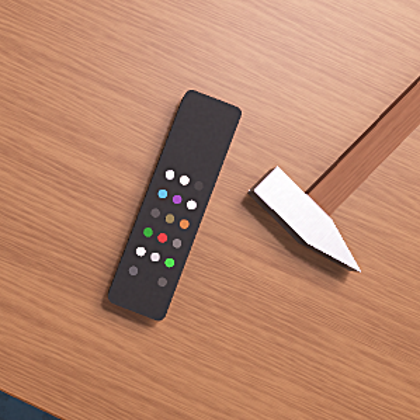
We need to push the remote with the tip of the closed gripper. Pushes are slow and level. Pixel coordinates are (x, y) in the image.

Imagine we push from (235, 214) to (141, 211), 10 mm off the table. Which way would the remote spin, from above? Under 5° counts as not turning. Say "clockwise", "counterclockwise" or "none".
clockwise
